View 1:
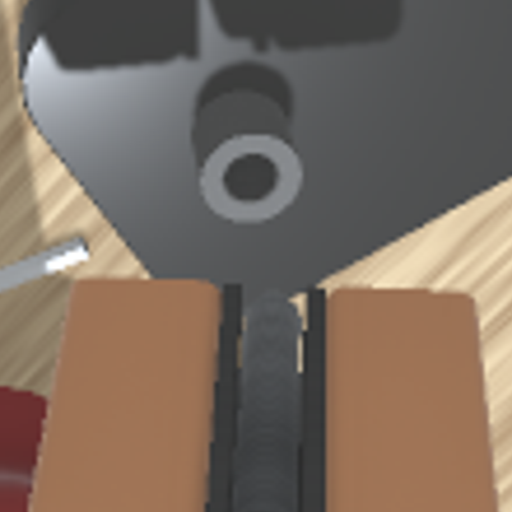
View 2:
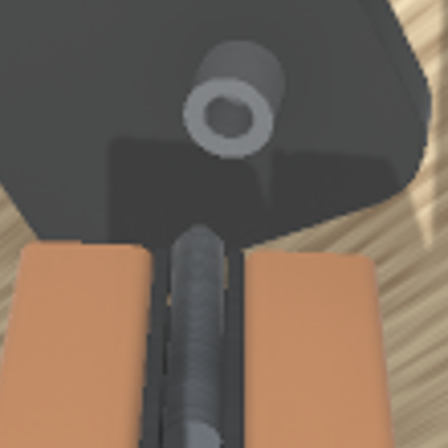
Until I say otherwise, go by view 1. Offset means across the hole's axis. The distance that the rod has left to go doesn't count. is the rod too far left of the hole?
yes
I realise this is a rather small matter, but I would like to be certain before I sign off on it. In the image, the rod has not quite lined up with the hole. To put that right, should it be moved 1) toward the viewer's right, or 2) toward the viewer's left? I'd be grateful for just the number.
1
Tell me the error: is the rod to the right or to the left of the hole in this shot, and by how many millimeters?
To the left, 0.9 millimeters
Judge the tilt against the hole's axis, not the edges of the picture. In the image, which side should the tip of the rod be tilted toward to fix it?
Left
